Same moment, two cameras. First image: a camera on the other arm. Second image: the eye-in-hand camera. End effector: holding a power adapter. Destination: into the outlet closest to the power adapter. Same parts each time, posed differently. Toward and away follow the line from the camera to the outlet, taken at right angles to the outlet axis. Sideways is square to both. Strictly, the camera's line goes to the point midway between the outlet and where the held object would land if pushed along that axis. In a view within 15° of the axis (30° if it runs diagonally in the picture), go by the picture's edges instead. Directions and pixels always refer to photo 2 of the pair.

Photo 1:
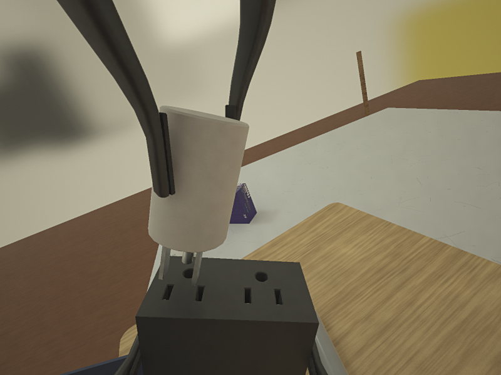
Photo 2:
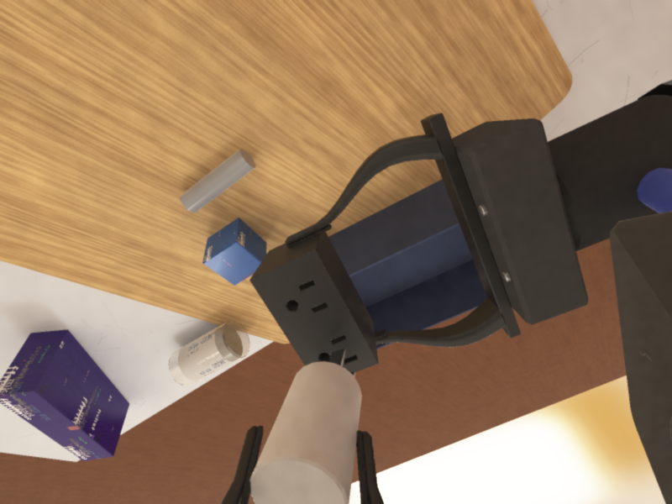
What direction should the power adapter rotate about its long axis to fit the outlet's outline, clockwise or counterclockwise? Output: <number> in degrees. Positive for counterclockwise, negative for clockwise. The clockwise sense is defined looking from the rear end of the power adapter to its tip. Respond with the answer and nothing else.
4

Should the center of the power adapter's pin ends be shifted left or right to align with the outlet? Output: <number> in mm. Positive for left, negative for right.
-0.2

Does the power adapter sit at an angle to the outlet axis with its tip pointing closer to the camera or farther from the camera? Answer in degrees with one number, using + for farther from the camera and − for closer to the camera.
5

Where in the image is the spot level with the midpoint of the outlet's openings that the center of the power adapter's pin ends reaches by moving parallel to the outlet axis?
(334, 357)

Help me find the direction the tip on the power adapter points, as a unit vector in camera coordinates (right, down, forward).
[0.16, -0.27, 0.95]

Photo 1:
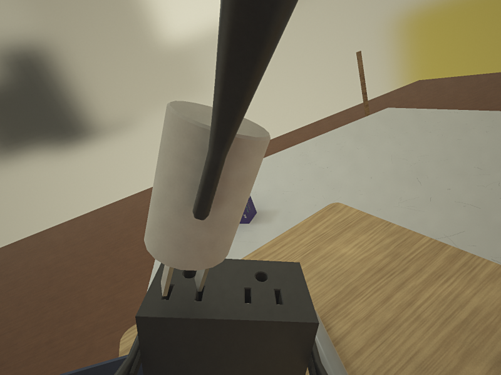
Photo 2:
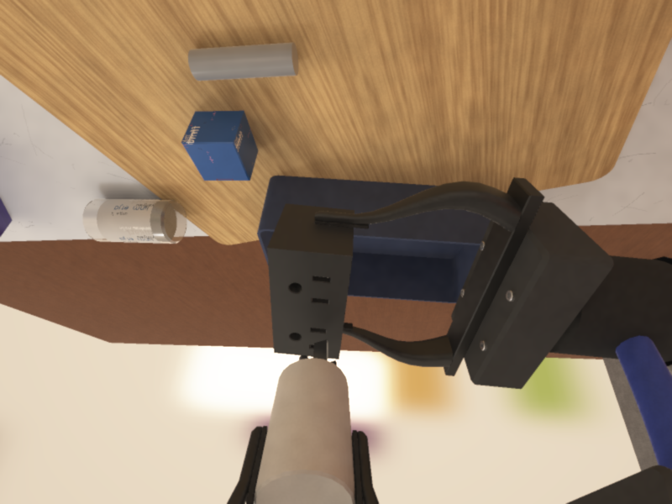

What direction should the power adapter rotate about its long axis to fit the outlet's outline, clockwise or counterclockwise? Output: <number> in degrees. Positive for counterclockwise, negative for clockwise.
-23

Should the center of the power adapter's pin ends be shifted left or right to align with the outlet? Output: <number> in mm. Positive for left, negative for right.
5.1

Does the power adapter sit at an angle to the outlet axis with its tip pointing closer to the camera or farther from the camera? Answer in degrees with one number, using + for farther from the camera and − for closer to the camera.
14

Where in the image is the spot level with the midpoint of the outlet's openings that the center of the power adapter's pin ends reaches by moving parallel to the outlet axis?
(317, 341)

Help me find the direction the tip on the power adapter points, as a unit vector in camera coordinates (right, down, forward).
[-0.01, -0.39, 0.92]

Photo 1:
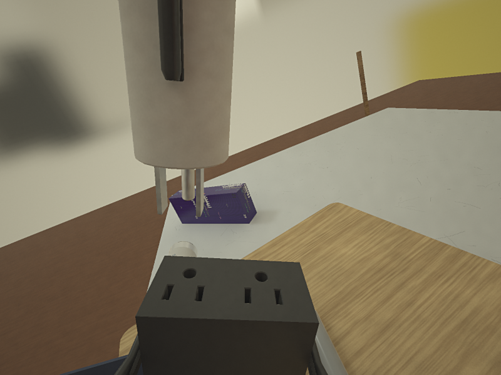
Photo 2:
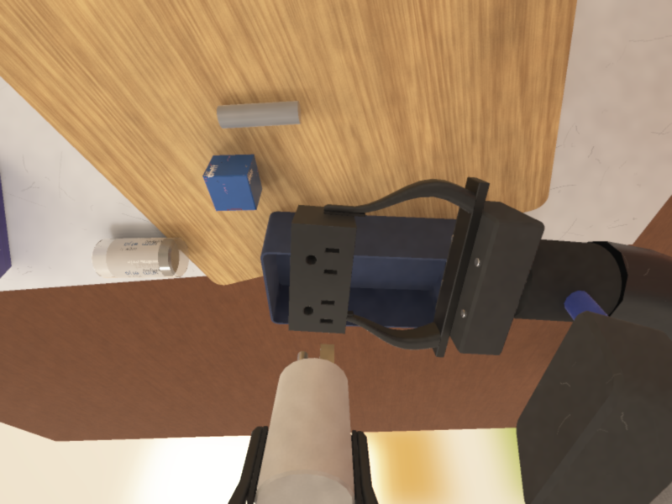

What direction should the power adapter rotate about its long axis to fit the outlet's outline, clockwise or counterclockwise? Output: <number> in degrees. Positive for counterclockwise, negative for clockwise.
0

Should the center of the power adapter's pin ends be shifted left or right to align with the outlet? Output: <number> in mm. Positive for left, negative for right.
0.0

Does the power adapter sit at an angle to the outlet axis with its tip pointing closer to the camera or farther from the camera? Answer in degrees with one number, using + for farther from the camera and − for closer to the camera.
0

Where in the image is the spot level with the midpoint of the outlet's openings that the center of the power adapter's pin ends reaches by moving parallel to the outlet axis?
(318, 311)

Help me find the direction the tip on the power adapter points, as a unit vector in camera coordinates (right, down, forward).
[-0.01, -0.39, 0.92]

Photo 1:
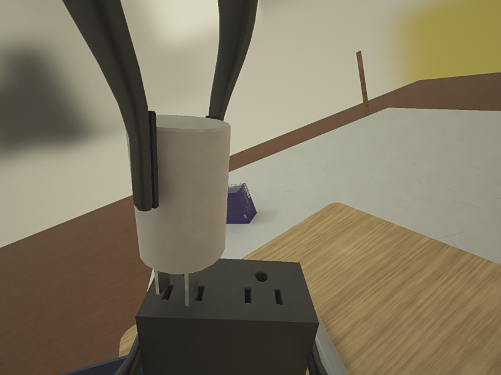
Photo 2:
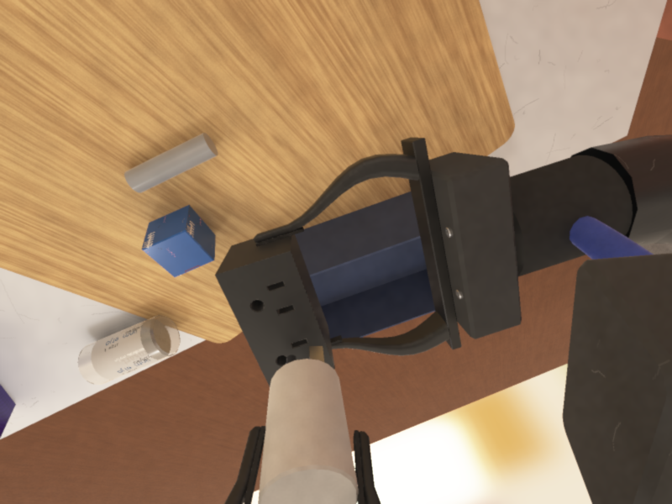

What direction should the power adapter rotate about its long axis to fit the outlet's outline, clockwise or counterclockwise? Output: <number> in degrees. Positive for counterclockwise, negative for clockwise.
21

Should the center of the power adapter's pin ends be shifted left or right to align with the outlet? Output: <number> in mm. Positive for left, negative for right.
4.9

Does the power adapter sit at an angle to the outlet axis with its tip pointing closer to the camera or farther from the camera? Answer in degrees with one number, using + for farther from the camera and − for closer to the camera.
0

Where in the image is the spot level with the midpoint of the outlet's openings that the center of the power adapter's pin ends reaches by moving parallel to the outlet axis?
(303, 352)

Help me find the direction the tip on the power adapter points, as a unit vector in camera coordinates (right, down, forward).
[-0.12, -0.35, 0.93]

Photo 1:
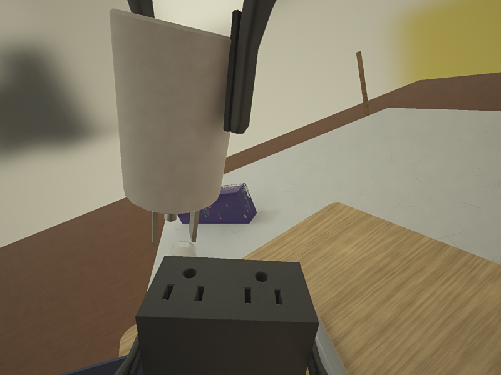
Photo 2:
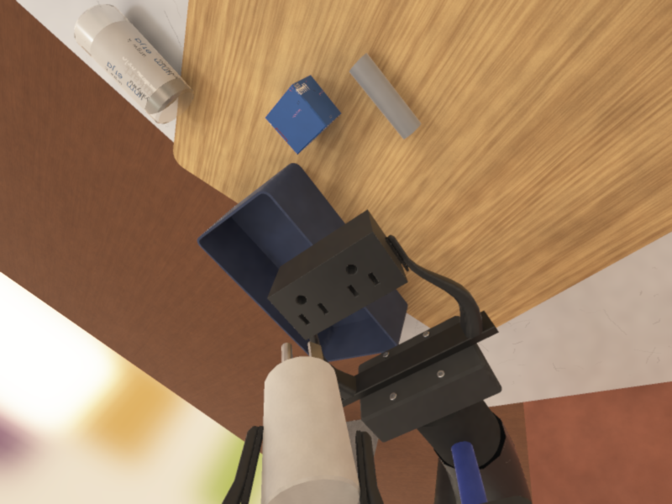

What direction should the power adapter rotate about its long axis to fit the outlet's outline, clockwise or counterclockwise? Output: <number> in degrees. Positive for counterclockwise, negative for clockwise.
-21

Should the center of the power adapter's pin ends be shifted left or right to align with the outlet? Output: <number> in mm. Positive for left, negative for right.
-1.2

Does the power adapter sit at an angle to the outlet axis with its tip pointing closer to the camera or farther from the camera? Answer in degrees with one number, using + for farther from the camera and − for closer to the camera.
-1

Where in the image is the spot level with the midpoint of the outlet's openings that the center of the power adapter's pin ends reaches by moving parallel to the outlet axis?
(304, 314)

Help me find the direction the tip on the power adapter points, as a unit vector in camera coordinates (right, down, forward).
[-0.17, -0.46, 0.87]

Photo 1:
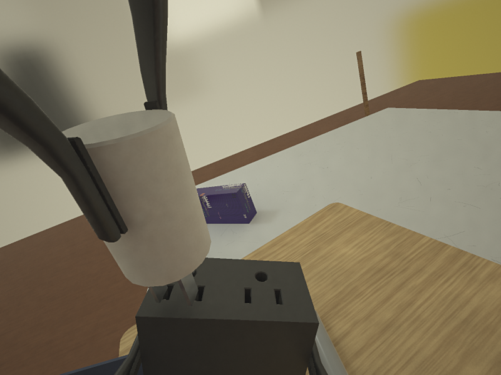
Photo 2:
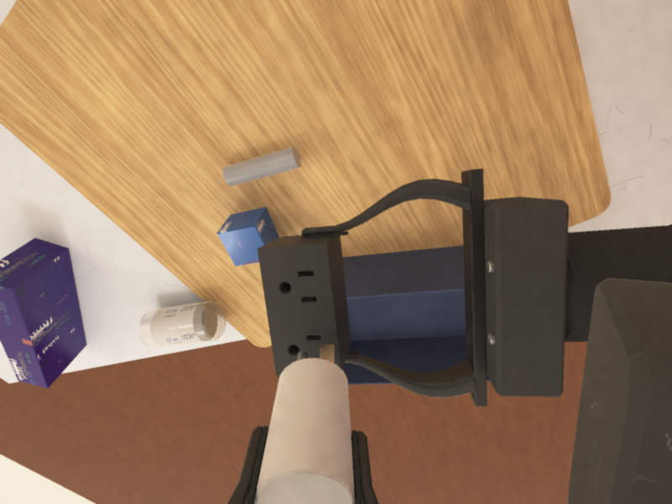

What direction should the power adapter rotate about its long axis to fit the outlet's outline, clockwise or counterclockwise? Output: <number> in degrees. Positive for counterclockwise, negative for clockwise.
11

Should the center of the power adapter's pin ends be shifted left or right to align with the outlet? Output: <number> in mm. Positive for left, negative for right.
5.5

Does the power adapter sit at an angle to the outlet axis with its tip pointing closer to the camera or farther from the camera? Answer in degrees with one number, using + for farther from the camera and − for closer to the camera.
-6

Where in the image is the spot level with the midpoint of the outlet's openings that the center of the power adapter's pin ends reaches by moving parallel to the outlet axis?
(317, 349)

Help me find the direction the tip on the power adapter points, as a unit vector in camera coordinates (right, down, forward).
[-0.01, -0.39, 0.92]
